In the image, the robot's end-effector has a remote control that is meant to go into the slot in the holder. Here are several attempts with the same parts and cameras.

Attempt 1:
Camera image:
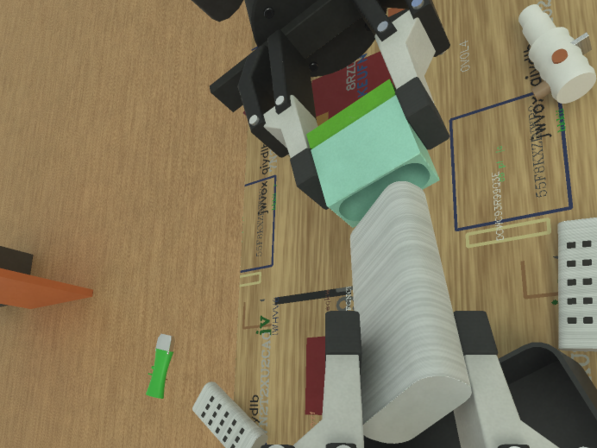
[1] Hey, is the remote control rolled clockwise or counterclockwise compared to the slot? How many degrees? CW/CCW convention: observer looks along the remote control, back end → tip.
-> counterclockwise, 27°
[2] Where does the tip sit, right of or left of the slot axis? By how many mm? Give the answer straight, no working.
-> left, 2.2 mm
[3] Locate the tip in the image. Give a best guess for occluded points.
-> (386, 219)
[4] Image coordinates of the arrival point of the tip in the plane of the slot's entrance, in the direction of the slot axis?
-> (377, 195)
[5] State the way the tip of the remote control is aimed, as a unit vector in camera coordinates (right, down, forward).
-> [0.02, -0.72, 0.69]

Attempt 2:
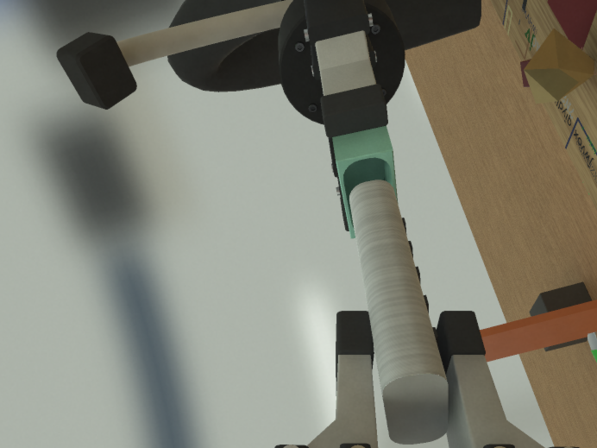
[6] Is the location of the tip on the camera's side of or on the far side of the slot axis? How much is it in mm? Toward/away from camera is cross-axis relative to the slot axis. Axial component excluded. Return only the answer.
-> camera's side, 0.1 mm
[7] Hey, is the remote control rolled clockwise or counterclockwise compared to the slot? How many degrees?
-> clockwise, 1°
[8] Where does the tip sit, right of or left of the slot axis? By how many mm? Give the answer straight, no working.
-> 0.0 mm
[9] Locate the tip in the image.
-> (374, 220)
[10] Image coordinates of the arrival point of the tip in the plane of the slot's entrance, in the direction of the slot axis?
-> (370, 198)
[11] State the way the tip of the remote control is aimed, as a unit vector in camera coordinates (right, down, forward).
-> [-0.04, -0.72, 0.69]

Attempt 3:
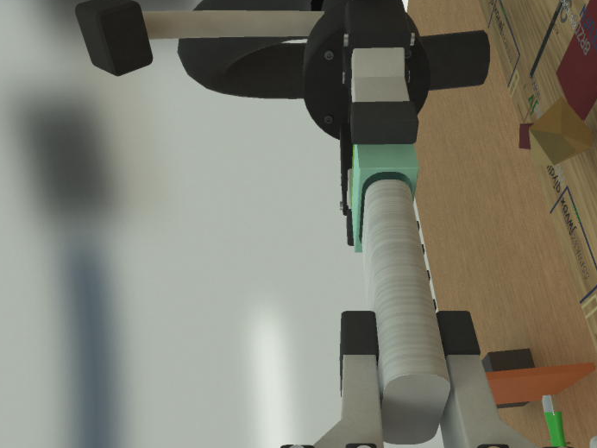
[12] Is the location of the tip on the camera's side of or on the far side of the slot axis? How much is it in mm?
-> 0.0 mm
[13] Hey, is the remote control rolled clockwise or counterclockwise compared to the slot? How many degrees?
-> 0°
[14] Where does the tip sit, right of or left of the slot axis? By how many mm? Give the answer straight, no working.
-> 0.0 mm
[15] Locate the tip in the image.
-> (385, 219)
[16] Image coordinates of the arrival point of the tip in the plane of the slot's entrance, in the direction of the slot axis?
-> (384, 213)
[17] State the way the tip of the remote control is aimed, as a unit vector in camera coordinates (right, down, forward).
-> [0.02, -0.72, 0.69]

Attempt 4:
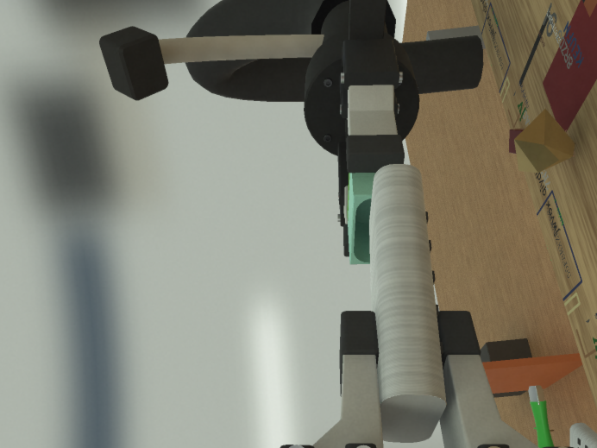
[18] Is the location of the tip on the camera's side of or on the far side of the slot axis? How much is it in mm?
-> camera's side, 32.1 mm
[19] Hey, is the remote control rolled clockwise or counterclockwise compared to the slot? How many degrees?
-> 0°
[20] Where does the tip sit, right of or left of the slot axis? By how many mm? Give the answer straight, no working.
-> right, 8.6 mm
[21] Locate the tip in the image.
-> (393, 201)
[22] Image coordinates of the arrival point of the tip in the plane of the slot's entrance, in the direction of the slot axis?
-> (388, 166)
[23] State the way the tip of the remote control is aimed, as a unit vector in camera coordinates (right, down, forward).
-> [0.05, -0.82, 0.56]

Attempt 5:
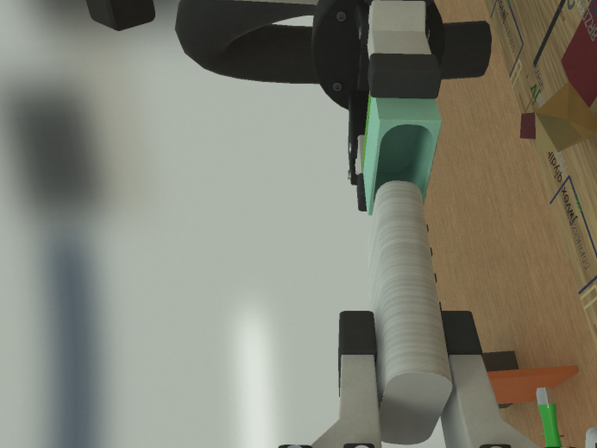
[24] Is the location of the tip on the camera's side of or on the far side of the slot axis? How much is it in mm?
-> far side, 15.8 mm
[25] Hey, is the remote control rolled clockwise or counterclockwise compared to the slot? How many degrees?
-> clockwise, 2°
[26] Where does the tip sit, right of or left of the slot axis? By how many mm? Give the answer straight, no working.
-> left, 6.1 mm
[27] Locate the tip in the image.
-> (393, 221)
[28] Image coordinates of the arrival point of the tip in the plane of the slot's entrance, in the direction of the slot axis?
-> (391, 210)
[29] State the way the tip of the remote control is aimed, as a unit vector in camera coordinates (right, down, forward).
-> [0.07, -0.71, 0.70]

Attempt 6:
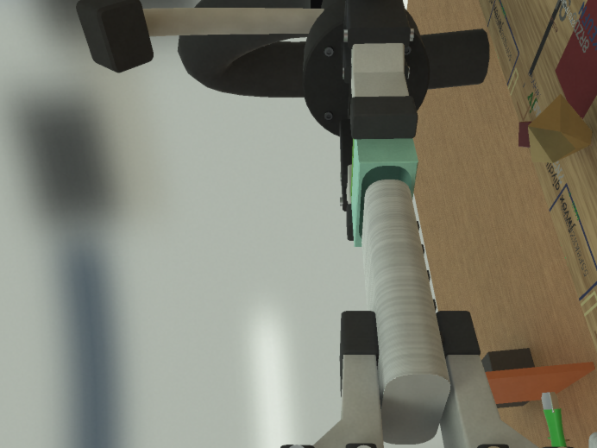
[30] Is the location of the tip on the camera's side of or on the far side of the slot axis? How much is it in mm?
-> far side, 0.8 mm
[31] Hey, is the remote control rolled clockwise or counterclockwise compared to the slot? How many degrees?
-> 0°
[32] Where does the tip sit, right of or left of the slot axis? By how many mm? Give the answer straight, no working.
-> left, 0.2 mm
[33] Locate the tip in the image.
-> (384, 219)
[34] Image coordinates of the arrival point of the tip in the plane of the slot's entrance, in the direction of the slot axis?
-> (383, 209)
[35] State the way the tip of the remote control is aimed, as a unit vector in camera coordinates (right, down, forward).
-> [0.02, -0.72, 0.69]
